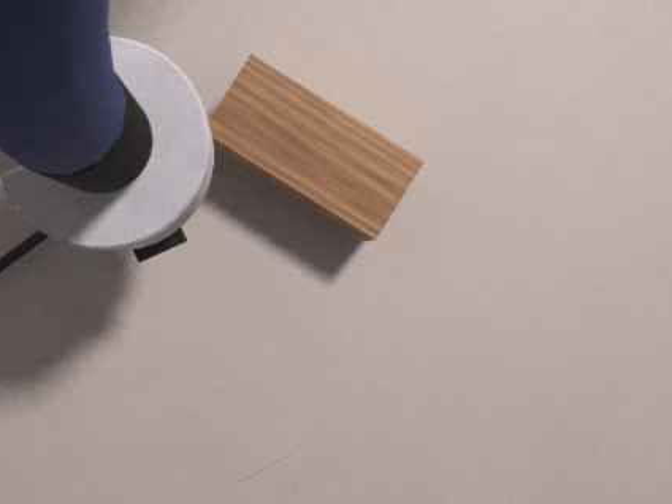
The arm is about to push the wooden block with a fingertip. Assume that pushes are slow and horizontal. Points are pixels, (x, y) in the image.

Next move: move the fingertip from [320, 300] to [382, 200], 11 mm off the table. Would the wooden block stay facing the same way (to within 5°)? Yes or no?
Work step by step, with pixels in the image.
In the image, it goes mostly up.
The center of mass is at [310, 151].
The push's line passes right of the center of mass.
Pushing up, right of the center of mass, turns it counterclockwise.
Answer: No
